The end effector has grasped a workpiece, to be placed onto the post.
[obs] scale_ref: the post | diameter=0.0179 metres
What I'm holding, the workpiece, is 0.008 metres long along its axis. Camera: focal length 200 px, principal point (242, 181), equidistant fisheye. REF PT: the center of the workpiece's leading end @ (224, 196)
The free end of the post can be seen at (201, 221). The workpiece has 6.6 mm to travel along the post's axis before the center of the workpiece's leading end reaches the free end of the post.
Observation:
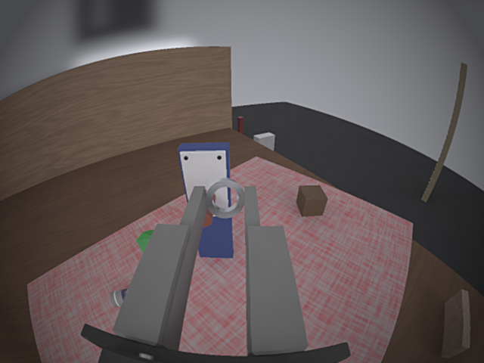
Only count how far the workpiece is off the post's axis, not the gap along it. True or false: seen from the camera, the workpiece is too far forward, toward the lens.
True
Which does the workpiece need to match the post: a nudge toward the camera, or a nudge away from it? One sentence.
It needs a nudge away from the camera.
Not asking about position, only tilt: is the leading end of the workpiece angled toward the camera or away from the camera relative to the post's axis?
Away
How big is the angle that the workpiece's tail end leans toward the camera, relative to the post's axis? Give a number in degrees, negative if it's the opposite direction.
+21.2
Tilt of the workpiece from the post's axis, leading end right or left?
Left
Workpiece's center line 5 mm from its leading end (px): (225, 198)
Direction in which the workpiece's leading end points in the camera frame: [-0.16, -0.22, 0.96]
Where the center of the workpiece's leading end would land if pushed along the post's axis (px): (225, 191)
